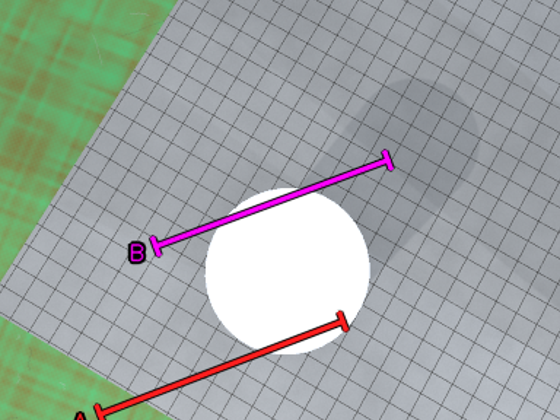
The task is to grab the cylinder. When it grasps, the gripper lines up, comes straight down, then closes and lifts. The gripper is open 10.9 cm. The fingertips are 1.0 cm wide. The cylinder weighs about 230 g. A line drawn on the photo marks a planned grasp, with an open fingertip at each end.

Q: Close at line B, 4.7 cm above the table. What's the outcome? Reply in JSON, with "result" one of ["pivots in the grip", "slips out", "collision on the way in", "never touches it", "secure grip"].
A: {"result": "slips out"}
